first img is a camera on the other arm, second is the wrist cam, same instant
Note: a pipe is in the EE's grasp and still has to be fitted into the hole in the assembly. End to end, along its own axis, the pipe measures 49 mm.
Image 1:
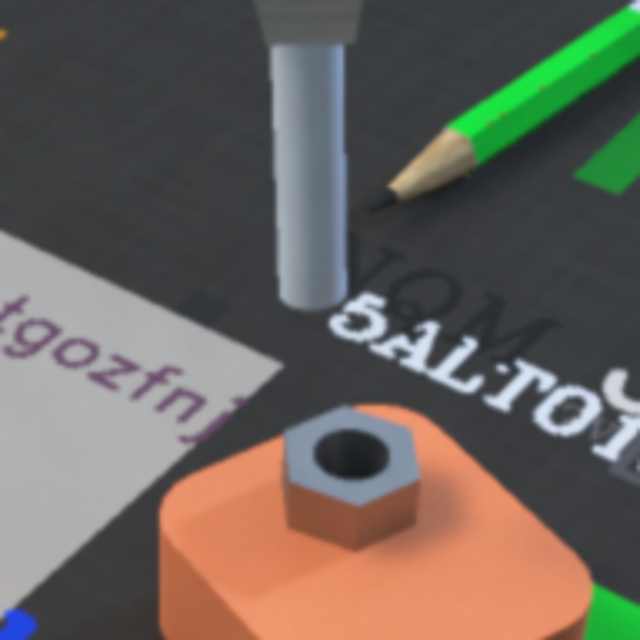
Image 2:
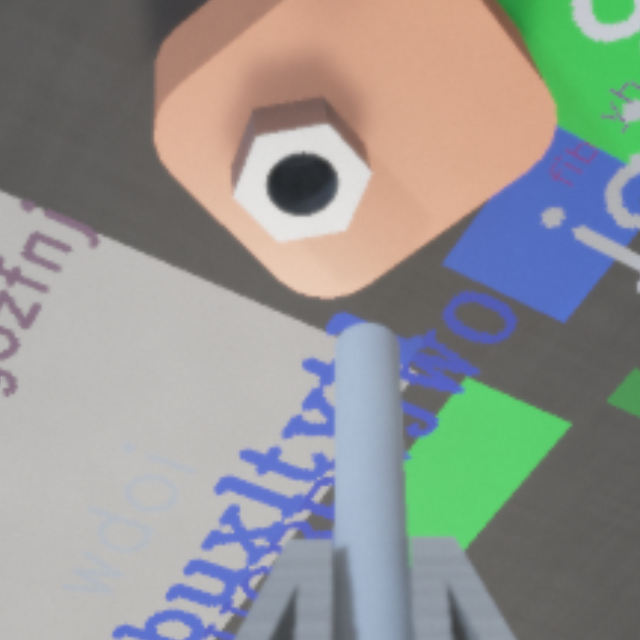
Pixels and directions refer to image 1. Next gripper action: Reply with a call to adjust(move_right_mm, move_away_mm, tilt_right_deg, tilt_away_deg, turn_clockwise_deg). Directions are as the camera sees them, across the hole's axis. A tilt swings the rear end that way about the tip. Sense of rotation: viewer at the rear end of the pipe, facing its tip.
adjust(5.8, 5.2, 4, -6, 0)
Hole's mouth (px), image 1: (351, 454)
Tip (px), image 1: (312, 292)
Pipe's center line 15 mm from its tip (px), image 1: (309, 173)
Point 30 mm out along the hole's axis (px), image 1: (367, 255)
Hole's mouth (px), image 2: (302, 184)
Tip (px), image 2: (367, 347)
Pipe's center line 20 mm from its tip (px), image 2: (369, 470)
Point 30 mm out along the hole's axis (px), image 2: (323, 317)
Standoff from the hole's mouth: 28.4 mm
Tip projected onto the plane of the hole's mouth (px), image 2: (342, 221)
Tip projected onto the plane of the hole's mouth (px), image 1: (301, 480)
